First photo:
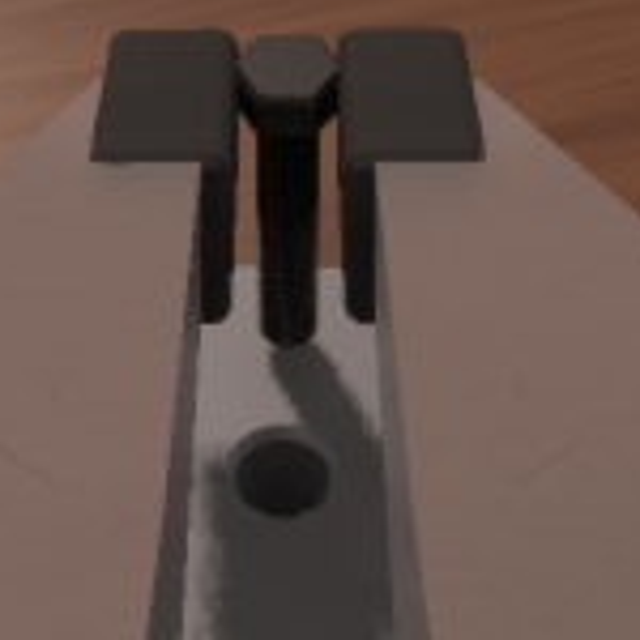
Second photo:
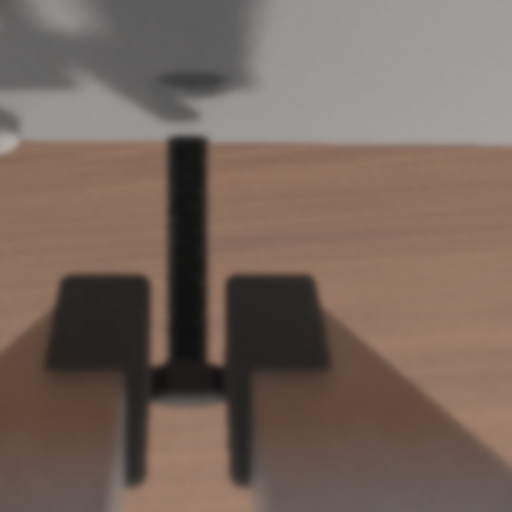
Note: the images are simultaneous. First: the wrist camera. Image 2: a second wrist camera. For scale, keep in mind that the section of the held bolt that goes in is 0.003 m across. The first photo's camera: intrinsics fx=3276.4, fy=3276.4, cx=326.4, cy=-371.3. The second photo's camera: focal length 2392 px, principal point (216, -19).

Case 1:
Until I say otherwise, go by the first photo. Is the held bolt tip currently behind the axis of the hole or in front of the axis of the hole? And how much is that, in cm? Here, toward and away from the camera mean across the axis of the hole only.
Behind, 0.78 cm
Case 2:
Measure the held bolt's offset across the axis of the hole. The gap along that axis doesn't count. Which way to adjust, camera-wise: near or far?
Near.
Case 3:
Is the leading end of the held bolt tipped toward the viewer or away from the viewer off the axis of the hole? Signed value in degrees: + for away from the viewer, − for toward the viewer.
-2
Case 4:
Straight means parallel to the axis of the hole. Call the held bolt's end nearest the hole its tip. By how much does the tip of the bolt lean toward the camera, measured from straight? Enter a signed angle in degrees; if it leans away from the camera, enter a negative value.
2°
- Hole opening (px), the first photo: (282, 471)
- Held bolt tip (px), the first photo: (287, 326)
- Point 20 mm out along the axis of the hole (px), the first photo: (281, 173)
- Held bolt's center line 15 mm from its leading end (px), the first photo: (287, 97)
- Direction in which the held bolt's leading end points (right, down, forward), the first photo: [-0.01, 0.82, 0.57]
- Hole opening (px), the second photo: (191, 85)
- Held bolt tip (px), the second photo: (187, 139)
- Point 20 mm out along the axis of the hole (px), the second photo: (192, 408)
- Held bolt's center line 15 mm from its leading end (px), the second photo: (187, 370)
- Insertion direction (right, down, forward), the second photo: [-0.01, -0.94, 0.34]
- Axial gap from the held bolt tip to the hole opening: 0.12 cm
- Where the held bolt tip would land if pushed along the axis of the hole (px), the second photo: (187, 121)
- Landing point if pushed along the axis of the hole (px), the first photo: (287, 342)
